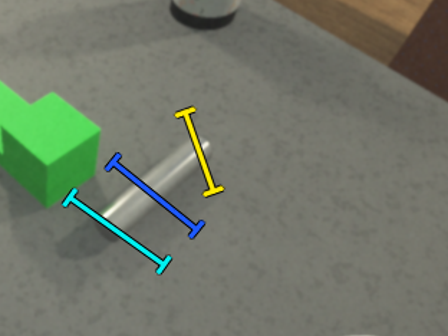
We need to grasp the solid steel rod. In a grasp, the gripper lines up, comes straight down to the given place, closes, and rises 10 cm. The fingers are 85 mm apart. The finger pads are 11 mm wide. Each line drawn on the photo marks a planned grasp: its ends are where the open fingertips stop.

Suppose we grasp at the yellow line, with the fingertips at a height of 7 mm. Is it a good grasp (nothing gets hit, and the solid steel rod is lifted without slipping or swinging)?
No.
